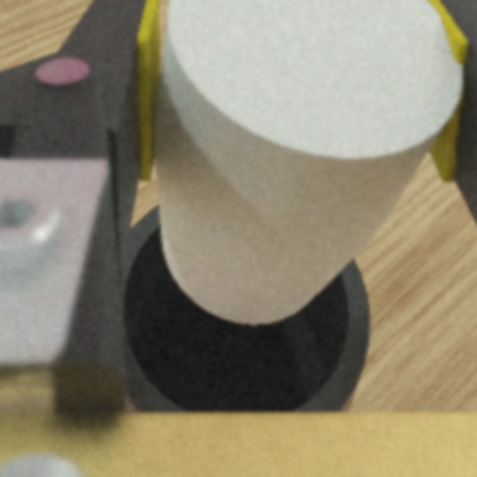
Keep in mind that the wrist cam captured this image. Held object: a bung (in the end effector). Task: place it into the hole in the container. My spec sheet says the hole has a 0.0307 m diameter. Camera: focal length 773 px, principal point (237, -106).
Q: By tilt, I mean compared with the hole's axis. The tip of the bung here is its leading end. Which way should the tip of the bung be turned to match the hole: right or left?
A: Right
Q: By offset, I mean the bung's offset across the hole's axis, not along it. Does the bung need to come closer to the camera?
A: Yes.
